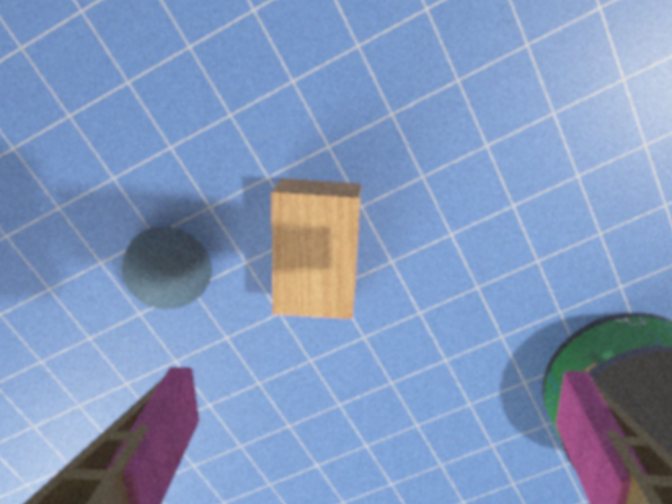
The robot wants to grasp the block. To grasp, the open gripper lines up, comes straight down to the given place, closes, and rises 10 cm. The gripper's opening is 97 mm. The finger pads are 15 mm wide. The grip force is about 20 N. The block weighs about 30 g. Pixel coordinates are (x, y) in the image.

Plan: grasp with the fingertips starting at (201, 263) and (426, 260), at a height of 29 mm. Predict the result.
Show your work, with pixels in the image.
Way in: clear.
Between the pads: nothing. They close 6 mm short of it.
Answer: The fingers miss it, and close on air.
